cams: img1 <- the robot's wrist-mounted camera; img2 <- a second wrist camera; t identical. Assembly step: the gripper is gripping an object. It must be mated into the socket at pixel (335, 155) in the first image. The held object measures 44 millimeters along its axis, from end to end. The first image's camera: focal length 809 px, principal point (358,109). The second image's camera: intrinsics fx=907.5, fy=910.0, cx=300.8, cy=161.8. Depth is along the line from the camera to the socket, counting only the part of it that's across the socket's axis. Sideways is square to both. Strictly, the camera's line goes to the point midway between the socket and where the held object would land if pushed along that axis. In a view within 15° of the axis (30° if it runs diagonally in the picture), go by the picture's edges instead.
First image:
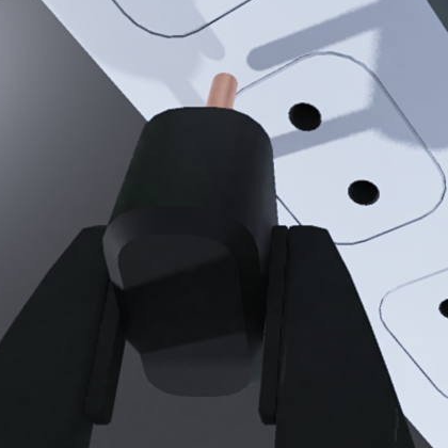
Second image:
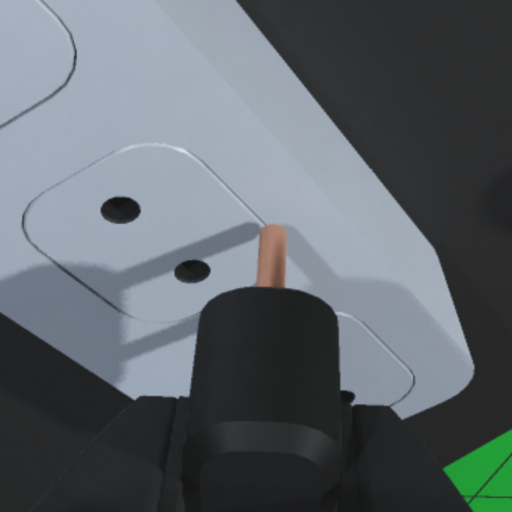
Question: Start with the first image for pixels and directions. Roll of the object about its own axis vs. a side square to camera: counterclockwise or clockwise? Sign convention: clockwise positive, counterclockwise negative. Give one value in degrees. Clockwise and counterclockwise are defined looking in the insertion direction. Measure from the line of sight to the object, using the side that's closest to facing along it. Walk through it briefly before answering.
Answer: Across its tip, its midline runs from (218,126) to (242,126)
Square to the camera, that would run from (218,123) to (242,128)
So it's rolled about 15° counterclockwise
Answer: -15
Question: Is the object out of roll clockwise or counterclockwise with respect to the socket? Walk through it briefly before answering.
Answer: Across its tip, its midline runs from (218,126) to (242,126)
Matched to the socket, that would run from (221,131) to (239,120)
So it's rolled about 34° clockwise
Answer: Clockwise
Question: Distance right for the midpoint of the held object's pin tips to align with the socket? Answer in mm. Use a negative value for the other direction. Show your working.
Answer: Tip at (230,126), socket at (335,155)
Gap along the axis ≈ 2.8 mm
Pushed straight in, it lands at (235,117)
Its miss has a component of 107.0 px left
Scale that way ≈ 5.53 px/mm
Offset = 107.0 / 5.53 = 19.3 mm
Answer: 19.3
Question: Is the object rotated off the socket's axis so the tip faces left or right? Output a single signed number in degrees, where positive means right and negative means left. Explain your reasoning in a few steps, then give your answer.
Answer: Tip at (230,126)
30 mm back along its center line: (204,247)
If it were straight, that would be at (171,238)
The difference has a component of 33.6 px right
At about 6.83 px/mm, that's 33.6 / 6.83 = 4.9 mm
Its back end leans asin(4.9 / 30) = 9° that way, so its tip points left
Answer: -9
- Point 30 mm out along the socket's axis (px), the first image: (299,270)
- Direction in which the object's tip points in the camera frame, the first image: [0.00, -0.58, 0.81]
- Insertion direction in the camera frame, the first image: [0.16, -0.53, 0.83]
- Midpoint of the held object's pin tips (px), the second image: (271,272)
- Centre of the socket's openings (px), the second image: (158,242)
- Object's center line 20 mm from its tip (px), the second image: (266,371)
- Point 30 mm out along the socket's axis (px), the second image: (164,404)
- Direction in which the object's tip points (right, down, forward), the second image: [0.01, -0.64, 0.77]
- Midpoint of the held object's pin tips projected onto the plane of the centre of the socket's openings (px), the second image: (269,260)
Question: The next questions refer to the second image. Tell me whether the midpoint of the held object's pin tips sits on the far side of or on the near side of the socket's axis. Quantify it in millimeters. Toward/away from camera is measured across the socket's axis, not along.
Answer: Far side, 7.4 mm
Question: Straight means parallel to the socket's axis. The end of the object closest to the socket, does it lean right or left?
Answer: It leans right.
